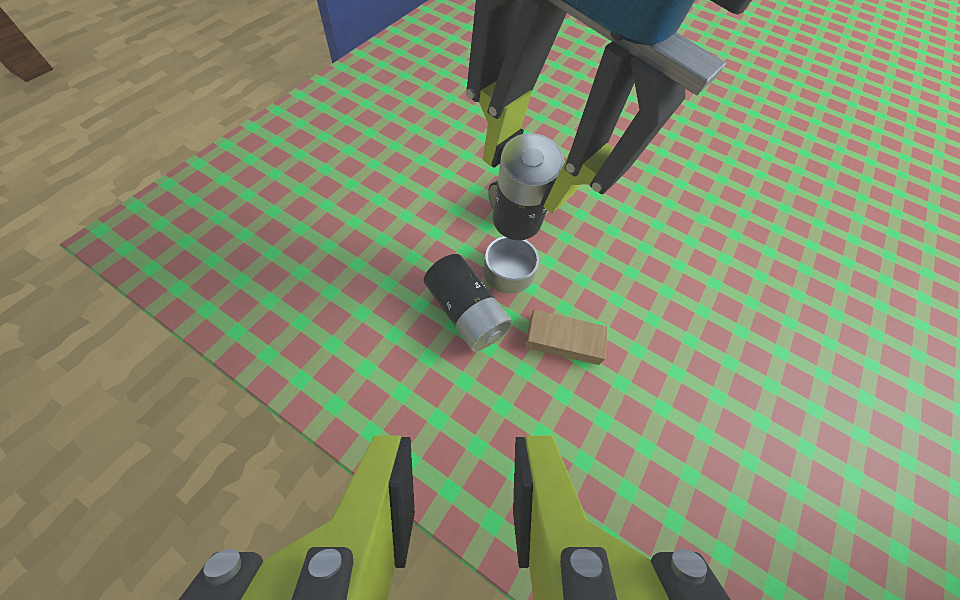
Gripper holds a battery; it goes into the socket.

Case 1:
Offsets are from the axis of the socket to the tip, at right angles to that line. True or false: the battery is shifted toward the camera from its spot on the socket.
False
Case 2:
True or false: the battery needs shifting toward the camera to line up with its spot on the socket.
True
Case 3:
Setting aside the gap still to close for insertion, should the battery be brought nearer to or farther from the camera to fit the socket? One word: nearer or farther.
nearer
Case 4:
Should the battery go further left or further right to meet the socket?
right
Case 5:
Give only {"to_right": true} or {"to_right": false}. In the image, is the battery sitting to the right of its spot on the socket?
{"to_right": false}
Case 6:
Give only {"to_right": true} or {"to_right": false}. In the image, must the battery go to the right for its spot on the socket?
{"to_right": true}
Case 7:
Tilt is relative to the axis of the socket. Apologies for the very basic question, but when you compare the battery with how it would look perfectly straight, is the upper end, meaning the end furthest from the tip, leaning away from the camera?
No
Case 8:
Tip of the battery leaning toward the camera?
No
